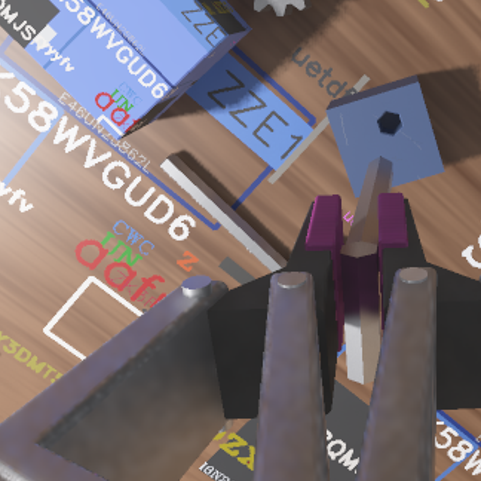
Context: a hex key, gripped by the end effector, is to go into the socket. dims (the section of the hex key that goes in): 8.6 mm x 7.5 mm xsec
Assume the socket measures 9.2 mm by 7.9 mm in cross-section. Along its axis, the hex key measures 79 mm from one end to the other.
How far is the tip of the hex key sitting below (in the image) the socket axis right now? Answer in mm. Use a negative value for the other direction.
7
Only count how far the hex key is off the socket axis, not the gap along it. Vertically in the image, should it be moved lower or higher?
Higher
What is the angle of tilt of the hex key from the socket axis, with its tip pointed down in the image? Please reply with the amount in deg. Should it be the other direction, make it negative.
-1
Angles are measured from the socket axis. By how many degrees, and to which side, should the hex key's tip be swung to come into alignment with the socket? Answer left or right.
3 degrees, left
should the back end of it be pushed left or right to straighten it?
right
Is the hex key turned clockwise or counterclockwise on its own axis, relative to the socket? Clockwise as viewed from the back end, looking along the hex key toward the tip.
Clockwise
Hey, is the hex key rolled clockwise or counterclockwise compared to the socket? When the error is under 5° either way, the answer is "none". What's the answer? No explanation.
Clockwise
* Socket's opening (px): (390, 123)
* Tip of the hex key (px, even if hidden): (381, 168)
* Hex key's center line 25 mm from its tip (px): (375, 193)
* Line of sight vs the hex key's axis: 17°
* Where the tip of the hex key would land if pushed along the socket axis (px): (382, 143)
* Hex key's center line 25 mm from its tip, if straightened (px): (379, 191)
